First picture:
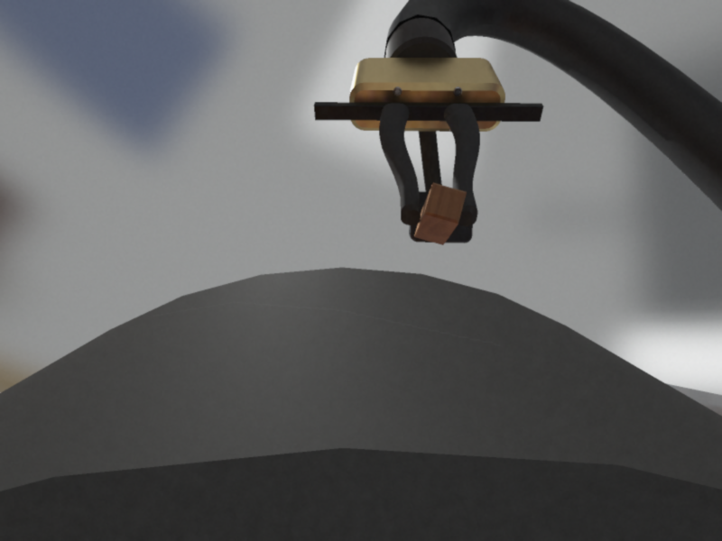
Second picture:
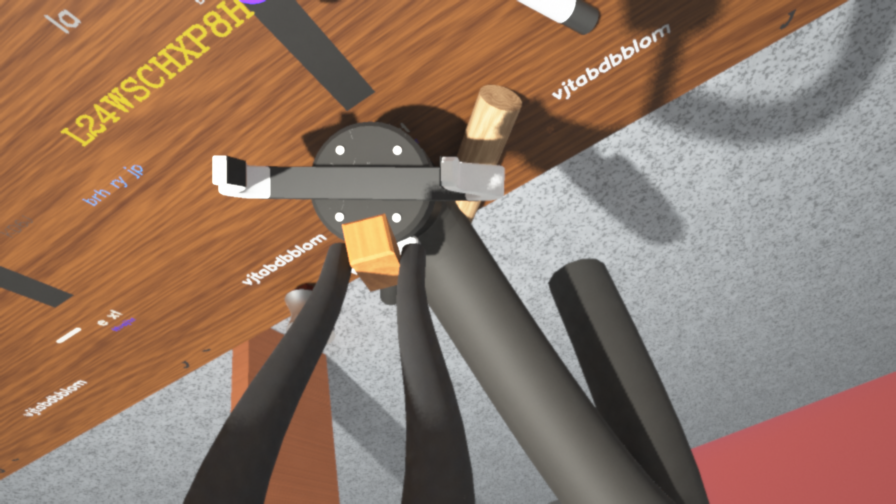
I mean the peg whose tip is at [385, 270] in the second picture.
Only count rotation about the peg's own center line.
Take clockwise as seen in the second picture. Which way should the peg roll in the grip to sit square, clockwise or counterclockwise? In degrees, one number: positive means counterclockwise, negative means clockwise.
-14

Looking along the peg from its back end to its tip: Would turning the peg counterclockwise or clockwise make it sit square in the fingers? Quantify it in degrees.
14° clockwise

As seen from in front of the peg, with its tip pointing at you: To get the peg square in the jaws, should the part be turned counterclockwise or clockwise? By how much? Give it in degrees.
14° counterclockwise
